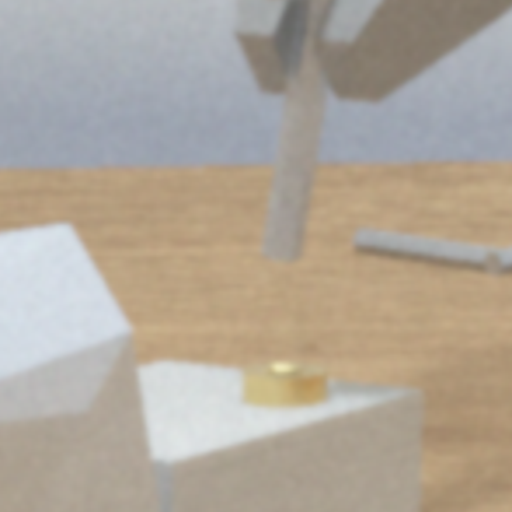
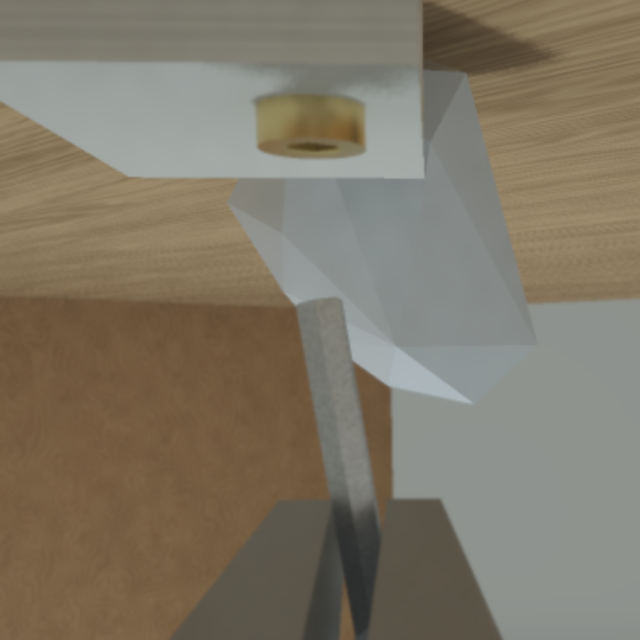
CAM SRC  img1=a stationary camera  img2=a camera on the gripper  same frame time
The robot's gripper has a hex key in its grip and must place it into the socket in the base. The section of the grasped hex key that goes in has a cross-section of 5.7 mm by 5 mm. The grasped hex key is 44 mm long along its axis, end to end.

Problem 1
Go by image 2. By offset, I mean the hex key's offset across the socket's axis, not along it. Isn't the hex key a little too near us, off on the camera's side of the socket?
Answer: No

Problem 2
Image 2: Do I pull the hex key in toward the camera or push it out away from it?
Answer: Pull it in toward the camera, 1.7 mm.

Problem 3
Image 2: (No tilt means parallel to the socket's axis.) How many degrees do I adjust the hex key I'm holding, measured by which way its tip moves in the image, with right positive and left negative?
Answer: 9°

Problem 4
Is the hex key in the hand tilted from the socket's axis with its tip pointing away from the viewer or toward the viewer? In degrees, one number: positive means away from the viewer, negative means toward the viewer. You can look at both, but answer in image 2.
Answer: 2
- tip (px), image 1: [280, 257]
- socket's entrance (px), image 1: [285, 370]
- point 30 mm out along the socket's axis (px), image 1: [289, 161]
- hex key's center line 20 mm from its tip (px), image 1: [302, 120]
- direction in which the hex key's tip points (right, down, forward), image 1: [-0.18, 0.98, 0.12]
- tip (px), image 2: [318, 300]
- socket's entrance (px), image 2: [311, 149]
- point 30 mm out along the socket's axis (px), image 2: [319, 419]
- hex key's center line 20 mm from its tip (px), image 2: [348, 470]
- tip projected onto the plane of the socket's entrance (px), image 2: [314, 152]
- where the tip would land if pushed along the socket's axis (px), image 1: [278, 372]

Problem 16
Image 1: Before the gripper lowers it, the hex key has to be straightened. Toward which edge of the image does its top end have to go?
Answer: Left

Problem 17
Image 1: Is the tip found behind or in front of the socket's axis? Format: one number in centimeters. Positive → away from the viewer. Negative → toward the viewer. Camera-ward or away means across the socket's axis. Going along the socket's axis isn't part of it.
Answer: -0.15

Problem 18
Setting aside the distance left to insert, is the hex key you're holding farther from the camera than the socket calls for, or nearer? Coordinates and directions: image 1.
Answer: Nearer
